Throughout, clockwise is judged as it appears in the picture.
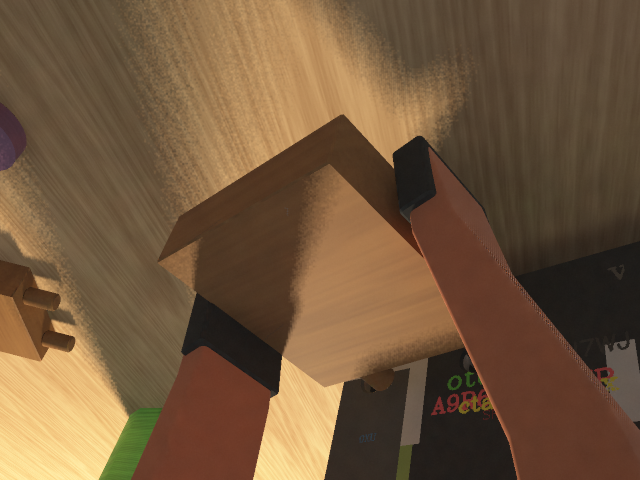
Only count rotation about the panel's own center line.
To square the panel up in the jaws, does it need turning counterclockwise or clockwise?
Counterclockwise
